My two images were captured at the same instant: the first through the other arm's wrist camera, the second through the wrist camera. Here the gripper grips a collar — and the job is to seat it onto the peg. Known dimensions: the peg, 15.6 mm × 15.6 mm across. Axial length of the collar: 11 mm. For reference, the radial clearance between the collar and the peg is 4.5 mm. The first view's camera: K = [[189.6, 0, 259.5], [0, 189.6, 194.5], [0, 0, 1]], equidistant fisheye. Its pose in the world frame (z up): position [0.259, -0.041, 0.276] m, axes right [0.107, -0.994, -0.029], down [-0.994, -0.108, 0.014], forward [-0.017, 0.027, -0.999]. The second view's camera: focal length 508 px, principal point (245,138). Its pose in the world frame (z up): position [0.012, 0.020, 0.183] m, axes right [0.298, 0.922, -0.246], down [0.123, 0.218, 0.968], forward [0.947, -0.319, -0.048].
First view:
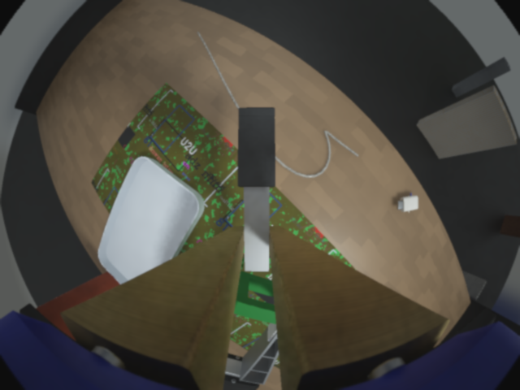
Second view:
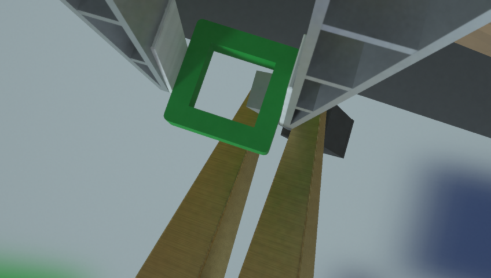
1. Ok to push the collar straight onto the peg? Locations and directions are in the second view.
Not yet. Swing the collar's tail end 21 degrees left and 2 degrees toward the top of the picture, pivoting on its leading end. Move the collar 7.2 mm right and 3.3 mm toward the top of the picture. Then slide it straight on.
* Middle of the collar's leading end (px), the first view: (265,291)
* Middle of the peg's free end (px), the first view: (257,266)
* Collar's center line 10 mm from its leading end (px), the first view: (260,302)
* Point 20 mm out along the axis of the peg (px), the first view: (257,290)
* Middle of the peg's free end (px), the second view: (268,92)
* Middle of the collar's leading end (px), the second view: (234,91)
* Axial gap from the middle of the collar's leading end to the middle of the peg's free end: 17.7 mm
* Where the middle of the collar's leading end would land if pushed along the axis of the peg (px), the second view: (251,101)
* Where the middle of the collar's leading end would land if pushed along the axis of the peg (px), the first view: (265,269)
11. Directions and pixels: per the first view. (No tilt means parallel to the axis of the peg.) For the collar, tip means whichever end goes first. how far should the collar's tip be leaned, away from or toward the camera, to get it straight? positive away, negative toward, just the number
+4°
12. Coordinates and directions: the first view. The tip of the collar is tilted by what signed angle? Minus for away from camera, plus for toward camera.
+4°
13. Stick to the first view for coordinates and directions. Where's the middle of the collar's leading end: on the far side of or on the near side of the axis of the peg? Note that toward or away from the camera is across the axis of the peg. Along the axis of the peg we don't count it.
Near side
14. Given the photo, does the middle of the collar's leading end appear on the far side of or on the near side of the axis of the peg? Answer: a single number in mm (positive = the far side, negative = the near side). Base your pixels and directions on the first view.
-5.3
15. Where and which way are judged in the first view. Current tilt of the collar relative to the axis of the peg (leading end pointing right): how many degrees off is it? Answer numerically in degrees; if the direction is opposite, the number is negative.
+21
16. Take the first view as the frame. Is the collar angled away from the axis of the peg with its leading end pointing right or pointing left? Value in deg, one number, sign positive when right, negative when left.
+21
